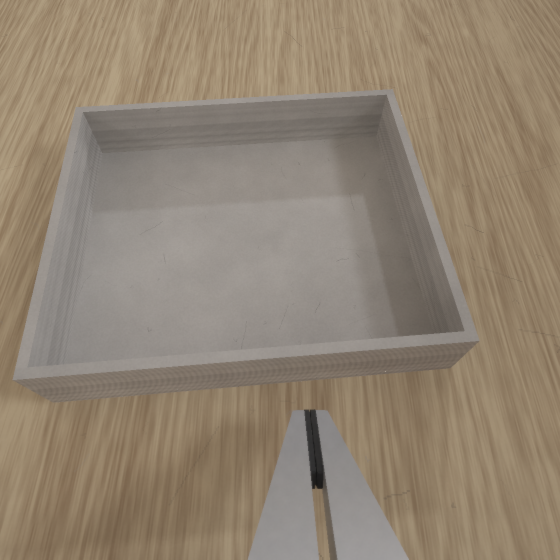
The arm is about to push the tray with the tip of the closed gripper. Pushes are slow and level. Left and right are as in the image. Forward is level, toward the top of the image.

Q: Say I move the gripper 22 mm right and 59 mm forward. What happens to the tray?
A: It slides, and turns counterclockwise by about 20° (seen from above).
